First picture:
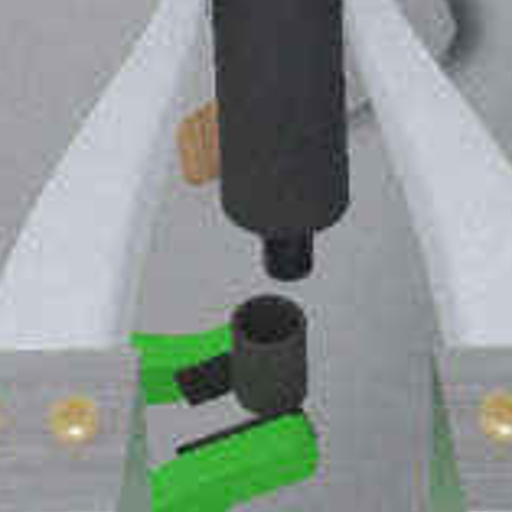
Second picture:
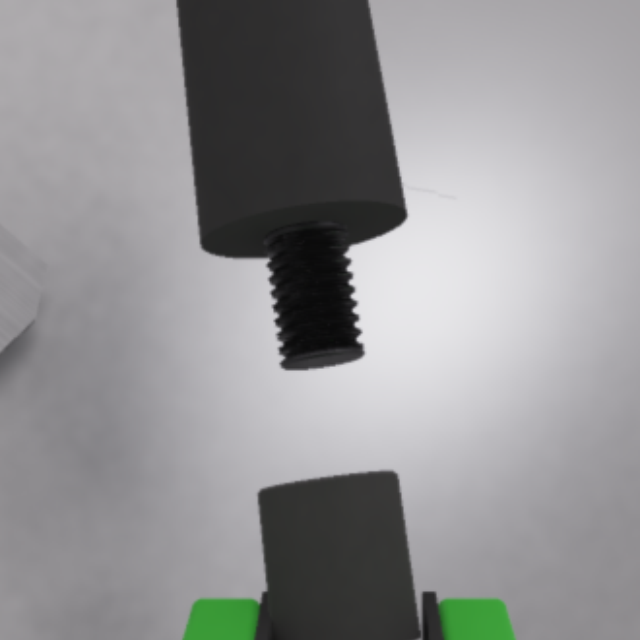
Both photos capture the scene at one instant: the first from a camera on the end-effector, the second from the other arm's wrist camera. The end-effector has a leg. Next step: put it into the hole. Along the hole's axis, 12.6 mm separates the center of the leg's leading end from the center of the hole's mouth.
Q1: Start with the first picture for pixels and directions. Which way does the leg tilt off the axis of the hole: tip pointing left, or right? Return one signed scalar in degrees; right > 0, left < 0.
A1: 1
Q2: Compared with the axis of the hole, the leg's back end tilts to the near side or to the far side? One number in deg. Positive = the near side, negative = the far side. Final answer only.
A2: -1
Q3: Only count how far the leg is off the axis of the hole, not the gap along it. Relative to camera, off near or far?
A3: Near
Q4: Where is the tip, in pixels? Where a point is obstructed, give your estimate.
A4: [288, 266]
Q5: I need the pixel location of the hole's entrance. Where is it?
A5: [268, 319]
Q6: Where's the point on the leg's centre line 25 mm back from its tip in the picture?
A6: [283, 150]
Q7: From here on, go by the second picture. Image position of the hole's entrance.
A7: [327, 480]
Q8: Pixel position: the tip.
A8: [323, 362]
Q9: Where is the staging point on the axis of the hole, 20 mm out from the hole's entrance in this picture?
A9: [304, 290]
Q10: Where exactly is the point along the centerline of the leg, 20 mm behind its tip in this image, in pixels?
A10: [298, 189]
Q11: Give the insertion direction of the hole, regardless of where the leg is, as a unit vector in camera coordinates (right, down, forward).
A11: [0.13, 0.92, -0.36]
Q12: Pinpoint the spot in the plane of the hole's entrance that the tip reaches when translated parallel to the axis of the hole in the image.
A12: [337, 481]
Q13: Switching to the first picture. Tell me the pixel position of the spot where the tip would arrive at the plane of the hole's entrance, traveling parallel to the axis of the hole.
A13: [290, 321]
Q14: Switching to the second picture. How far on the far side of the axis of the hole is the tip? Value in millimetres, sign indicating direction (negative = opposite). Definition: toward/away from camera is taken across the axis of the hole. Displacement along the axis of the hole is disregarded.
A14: 4.2
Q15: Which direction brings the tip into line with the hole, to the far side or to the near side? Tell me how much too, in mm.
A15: 4.2 mm to the near side
